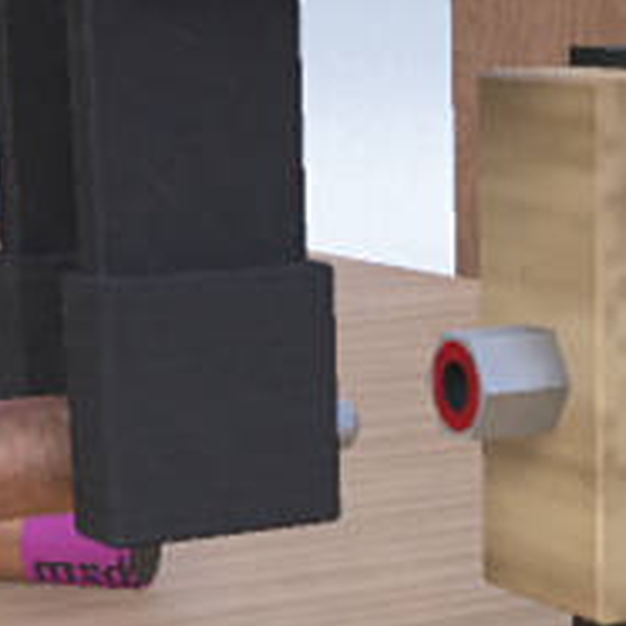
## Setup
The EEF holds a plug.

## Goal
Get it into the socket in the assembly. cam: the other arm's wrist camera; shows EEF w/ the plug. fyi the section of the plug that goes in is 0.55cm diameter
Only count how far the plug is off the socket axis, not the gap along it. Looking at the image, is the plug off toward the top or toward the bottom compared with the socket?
It's off toward the bottom of the image.
